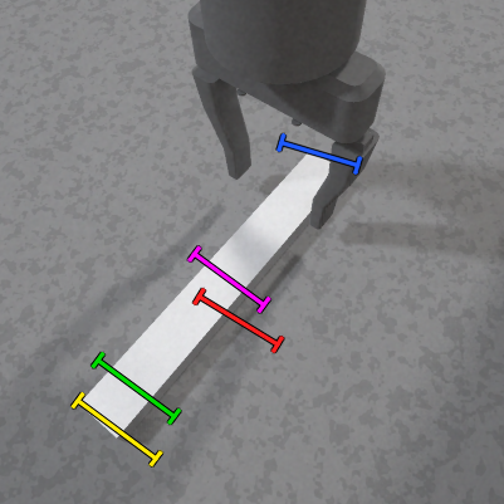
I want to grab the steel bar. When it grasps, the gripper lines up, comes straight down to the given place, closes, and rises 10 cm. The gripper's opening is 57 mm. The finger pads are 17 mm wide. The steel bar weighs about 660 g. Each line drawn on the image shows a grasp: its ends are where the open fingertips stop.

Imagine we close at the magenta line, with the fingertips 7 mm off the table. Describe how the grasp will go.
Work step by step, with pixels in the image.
Open fingertips: [194, 253] and [263, 304]
Way in: clear.
The fingers overlap it by 6 mm from their tips.
Width at the pads: 29 mm
Once gripped, the pads press on it head-on.
Weight: about 660 g
Center of mass: [227, 279], 1 mm horizontally from the middle of where it's gripped
The pads can hold that.
Answer: It's held firmly, and lifts cleanly.
